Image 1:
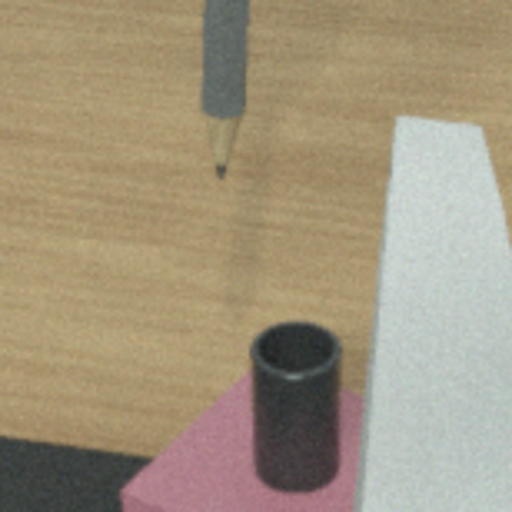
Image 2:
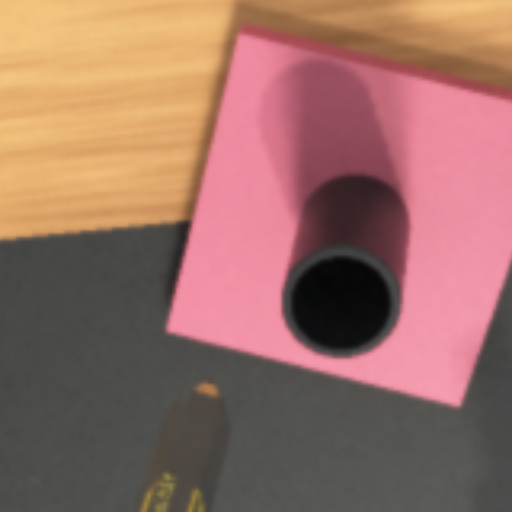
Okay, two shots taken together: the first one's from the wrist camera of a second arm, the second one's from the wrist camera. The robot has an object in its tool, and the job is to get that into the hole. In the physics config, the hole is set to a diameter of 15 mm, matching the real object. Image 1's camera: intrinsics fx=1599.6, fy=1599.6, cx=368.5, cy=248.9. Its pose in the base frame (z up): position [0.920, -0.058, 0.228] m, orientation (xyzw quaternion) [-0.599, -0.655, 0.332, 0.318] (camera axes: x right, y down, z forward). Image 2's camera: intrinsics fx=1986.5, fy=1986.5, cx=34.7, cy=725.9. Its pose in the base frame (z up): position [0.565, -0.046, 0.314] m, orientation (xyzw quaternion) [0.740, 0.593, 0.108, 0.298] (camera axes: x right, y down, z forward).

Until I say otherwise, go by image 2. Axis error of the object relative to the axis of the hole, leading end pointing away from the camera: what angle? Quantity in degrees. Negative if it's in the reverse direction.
6.2
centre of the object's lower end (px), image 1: (221, 178)
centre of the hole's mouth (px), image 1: (295, 347)
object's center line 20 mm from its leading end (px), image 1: (224, 79)
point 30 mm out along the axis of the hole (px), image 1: (294, 220)
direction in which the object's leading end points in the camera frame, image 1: [-0.07, 0.86, 0.50]
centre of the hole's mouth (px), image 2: (340, 304)
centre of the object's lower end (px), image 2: (209, 383)
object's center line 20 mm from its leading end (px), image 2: (194, 435)
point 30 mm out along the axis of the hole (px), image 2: (325, 391)
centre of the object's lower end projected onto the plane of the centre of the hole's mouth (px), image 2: (237, 285)
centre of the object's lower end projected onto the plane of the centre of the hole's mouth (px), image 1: (227, 324)
